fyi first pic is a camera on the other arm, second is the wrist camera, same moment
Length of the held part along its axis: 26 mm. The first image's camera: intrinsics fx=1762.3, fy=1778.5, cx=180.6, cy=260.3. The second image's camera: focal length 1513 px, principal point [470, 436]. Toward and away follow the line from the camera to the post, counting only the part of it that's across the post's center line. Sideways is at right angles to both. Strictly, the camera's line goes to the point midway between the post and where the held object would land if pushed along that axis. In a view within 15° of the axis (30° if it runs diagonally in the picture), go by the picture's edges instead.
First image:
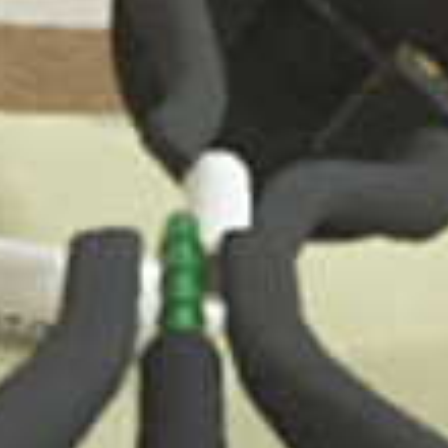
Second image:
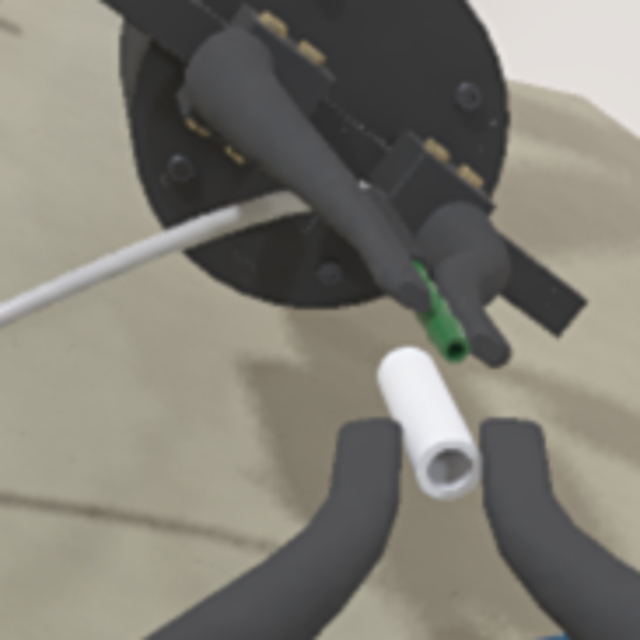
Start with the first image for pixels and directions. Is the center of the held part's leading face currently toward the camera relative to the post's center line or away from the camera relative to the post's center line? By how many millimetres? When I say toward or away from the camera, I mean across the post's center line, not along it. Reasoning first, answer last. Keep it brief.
The first image: leading end at [216, 274], post at [181, 226]
The second image: leading end at [406, 374], post at [455, 350]
Let g be the gap along the axis, d the offset away from the first image's camera, and s the offset to the right in the first image
s ≈ 3.4 mm
In the first image it looks -4.7 mm out along the axis: 0.4 g - 0.92 d + 0.02 s = -4.7
In the second image it looks -0.7 mm out along the axis: 0.43 g + 0.3 d - 0.85 s = -0.7
Solving: g = 1.1 mm, d = 5.7 mm
Answer: away, 5.7 mm
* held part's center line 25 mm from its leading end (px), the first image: [215, 185]
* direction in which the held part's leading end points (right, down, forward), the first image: [-0.01, 0.39, -0.92]
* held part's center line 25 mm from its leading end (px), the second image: [448, 466]
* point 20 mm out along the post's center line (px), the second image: [497, 417]
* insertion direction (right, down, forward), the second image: [-0.24, -0.42, 0.88]
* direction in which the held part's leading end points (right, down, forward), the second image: [-0.21, -0.43, 0.88]
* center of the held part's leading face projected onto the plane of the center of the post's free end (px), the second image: [404, 370]
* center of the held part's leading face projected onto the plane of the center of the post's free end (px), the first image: [217, 279]
